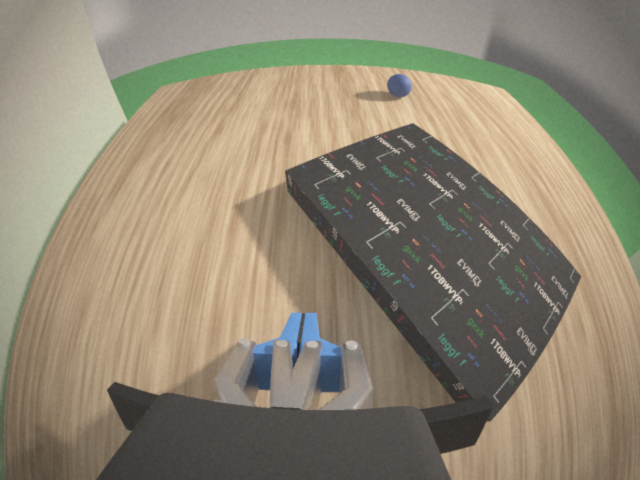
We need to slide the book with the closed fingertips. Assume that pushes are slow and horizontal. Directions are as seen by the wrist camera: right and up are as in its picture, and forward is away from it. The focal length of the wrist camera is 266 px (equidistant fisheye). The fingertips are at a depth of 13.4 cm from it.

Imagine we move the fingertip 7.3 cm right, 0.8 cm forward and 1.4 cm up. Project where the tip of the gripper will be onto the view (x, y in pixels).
(432, 296)

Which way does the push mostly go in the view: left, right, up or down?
right

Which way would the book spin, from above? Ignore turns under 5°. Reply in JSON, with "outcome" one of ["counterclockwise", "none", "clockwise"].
{"outcome": "counterclockwise"}

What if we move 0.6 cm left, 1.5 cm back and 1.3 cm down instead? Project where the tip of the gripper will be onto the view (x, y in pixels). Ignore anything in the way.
(289, 361)

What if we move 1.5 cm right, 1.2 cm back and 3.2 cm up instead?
(334, 271)

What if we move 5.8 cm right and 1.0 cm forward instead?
(406, 320)
